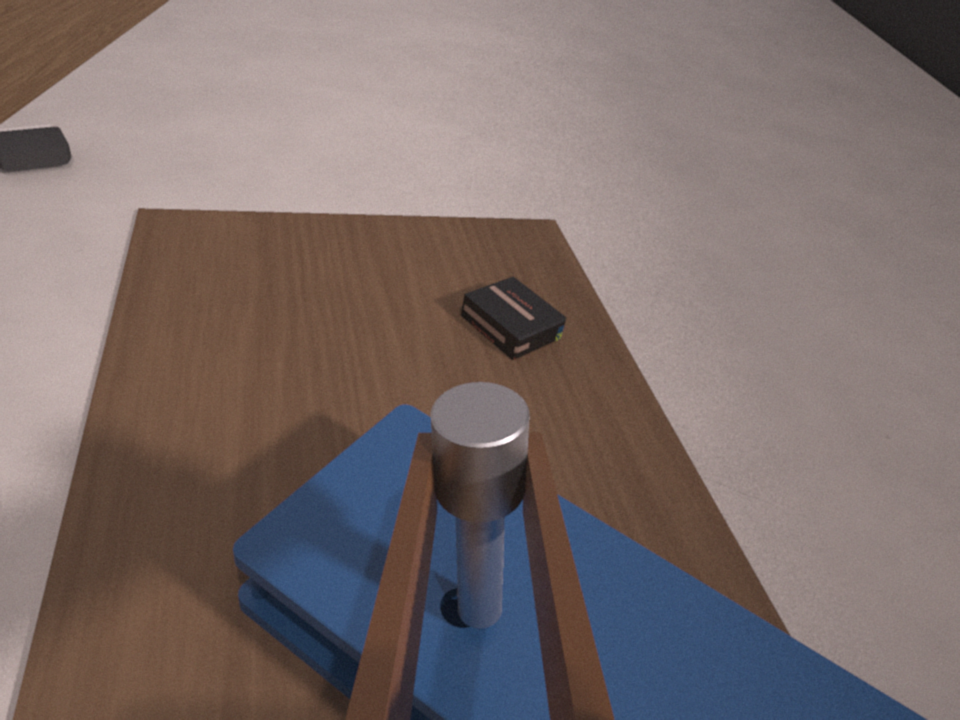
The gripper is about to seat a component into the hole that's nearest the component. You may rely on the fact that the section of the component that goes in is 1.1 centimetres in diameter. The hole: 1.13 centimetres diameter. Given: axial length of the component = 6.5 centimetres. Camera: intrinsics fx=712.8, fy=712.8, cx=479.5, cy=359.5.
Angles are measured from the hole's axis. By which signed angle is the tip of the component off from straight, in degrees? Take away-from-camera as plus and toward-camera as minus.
-2°

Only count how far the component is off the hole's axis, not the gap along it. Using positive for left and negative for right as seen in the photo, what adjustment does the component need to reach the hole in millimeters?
+4.5 mm

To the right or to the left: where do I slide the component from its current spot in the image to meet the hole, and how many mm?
To the left, 4.5 mm

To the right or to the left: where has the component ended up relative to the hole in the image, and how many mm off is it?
To the right, 4.5 mm

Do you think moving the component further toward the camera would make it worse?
Yes

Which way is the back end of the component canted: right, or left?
It's canted left.

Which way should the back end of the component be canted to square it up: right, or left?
It should be canted right.

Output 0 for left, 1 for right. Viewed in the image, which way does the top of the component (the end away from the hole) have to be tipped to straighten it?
1
